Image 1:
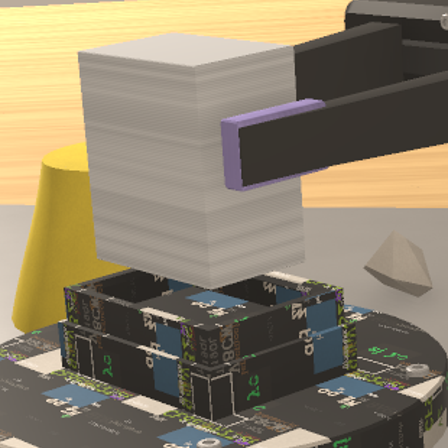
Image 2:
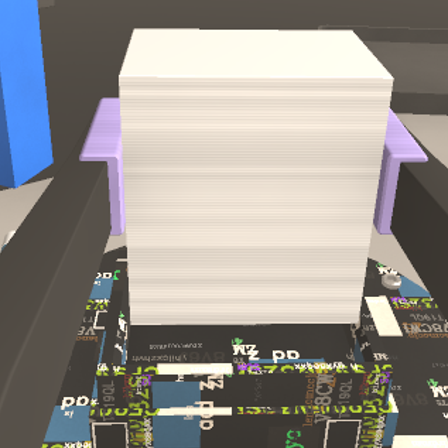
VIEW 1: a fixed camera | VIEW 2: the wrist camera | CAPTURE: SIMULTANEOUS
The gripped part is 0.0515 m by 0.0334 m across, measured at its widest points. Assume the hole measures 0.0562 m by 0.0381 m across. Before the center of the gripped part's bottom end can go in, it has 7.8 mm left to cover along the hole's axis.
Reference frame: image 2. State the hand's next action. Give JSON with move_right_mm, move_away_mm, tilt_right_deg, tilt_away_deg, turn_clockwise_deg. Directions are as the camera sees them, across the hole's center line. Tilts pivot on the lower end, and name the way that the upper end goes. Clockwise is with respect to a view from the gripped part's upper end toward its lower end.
{"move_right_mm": 0.0, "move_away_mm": 0.4, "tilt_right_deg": 0, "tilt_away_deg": 0, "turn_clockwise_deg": 0}
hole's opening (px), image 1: (200, 287)
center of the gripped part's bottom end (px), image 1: (199, 260)
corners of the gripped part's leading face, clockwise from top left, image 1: (97, 259), (188, 233), (305, 262), (211, 290)
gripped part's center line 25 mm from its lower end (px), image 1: (192, 172)
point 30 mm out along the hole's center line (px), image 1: (192, 183)
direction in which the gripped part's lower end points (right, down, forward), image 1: [0.08, 0.94, 0.34]
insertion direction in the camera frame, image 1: [0.08, 0.94, 0.34]
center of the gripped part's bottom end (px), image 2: (240, 279)
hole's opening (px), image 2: (238, 303)
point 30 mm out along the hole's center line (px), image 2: (243, 201)
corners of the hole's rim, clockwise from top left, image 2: (134, 260), (333, 259), (366, 356), (120, 358)
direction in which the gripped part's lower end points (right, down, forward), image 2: [-0.02, 0.91, 0.42]
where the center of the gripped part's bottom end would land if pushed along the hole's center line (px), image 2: (238, 304)
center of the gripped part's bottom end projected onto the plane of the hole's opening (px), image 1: (201, 287)
